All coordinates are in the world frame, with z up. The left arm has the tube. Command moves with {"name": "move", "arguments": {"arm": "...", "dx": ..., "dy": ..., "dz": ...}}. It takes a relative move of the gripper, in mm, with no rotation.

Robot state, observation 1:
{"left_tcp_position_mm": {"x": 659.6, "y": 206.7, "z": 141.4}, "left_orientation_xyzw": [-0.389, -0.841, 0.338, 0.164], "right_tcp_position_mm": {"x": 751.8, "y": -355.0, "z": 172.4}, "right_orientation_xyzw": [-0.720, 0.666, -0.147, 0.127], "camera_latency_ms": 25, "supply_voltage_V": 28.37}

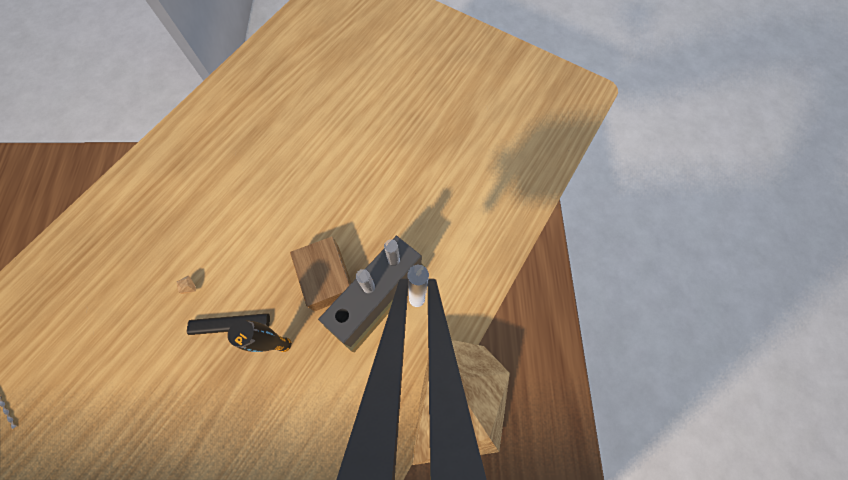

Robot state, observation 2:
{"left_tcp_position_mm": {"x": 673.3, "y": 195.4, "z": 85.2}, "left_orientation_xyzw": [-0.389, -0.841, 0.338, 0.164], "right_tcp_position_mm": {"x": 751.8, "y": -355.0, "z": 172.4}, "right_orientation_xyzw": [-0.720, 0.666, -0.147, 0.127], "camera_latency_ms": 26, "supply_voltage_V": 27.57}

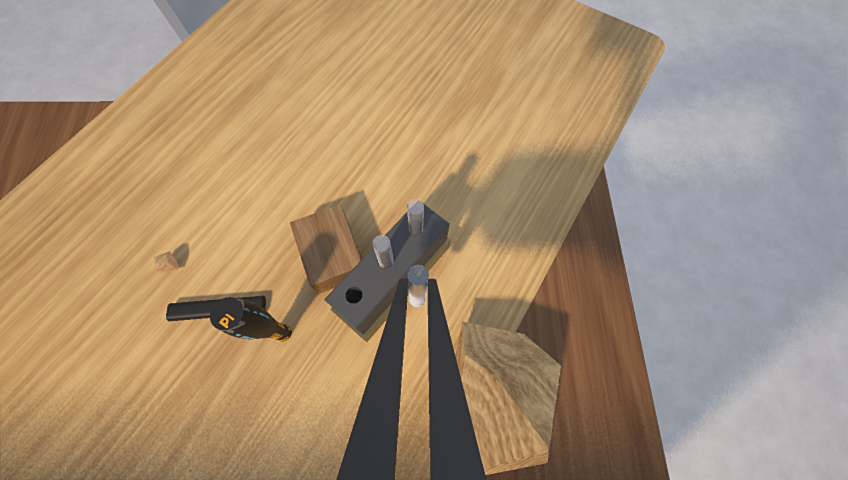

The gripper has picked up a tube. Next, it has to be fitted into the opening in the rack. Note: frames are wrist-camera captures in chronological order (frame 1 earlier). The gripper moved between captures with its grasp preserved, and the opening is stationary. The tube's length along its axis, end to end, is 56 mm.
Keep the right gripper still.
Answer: {"name": "move", "arguments": {"arm": "right", "dx": 0.0, "dy": 0.0, "dz": 0.0}}

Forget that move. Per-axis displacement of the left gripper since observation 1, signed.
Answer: {"x": 13.7, "y": -11.3, "z": -56.2}
